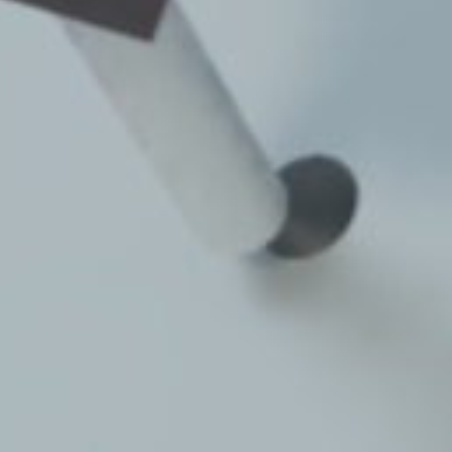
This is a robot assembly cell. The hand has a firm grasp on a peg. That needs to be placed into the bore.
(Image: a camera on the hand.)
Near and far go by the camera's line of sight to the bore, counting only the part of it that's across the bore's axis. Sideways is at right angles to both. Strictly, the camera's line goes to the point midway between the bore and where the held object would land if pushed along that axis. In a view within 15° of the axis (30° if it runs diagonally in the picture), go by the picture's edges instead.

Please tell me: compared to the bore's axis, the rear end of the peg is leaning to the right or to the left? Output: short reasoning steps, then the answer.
Tip at (239, 210)
10 mm back along its center line: (159, 79)
If it were straight, that would be at (127, 93)
The difference has a component of 32.9 px to the right
At about 25.16 px/mm, that's 32.9 / 25.16 = 1.3 mm
Its rear end leans asin(1.3 / 10) = 7° that way, so its tip points to the left
Answer: right
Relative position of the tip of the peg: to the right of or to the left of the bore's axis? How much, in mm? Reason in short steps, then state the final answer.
Tip at (239, 210), bore at (305, 206)
Gap along the axis ≈ 2.5 mm
Pushed straight in, it lands at (264, 237)
Its miss has a component of 51.0 px to the left
Scale that way ≈ 23.03 px/mm
Offset = 51.0 / 23.03 = 2.2 mm
Answer: left, 2.2 mm
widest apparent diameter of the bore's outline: 117 px
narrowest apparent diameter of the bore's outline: 93 px
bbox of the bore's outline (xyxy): [252, 154, 359, 259]
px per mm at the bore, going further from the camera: 18.4
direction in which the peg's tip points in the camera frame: [0.37, 0.64, 0.68]
